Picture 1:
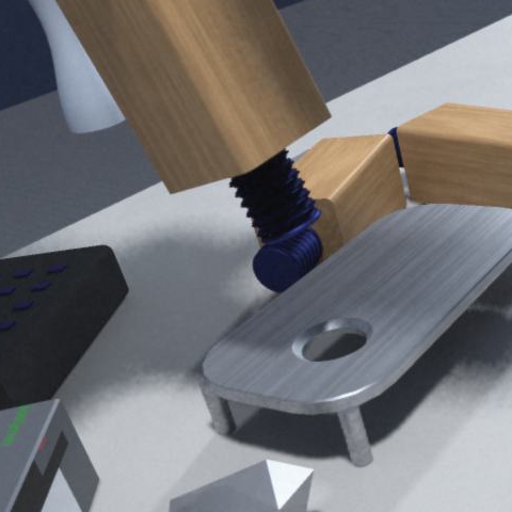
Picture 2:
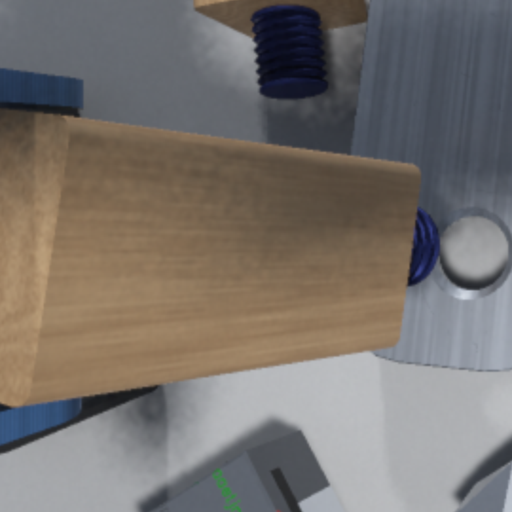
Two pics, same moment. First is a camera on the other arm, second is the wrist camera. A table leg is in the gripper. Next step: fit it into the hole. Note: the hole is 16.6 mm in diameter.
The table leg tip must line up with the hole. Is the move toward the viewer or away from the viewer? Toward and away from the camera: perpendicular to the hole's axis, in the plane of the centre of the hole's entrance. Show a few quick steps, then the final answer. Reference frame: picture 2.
Picture 2: leading end at (406, 245), hole at (470, 253)
Picture 1: leading end at (292, 228), hole at (332, 338)
Let g be the gap along the axis, d the offset away from picture 2's camera, and s the offset downward in picture 2
s ≈ -0.6 mm
In picture 2 it looks 11.8 mm out along the axis: 0.3 g + 0.95 d + 0.01 s = 11.8
In picture 1 it looks 27.3 mm out along the axis: 0.88 g + 0.33 d - 0.35 s = 27.3
Solving: g = 29.6 mm, d = 3.1 mm
Answer: Toward

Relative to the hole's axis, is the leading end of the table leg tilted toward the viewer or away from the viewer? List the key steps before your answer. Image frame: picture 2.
Leading end at (406, 245)
50 mm back along its center line: (177, 244)
If it were straight, that would be at (261, 234)
The difference has a component of 90.5 px away from the viewer
At about 7.11 px/mm, that's 90.5 / 7.11 = 12.7 mm
Its tail end leans asin(12.7 / 50) = 15° that way, so its leading end points toward the viewer
Answer: Toward

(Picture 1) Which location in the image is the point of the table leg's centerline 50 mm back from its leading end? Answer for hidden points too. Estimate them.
(177, 21)

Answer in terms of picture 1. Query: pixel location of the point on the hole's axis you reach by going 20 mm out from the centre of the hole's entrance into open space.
(312, 267)

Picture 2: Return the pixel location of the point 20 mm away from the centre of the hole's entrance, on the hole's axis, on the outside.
(439, 251)

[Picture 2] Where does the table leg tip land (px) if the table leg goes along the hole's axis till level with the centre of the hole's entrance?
(456, 249)

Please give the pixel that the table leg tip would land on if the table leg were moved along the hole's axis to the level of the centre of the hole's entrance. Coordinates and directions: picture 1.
(323, 336)
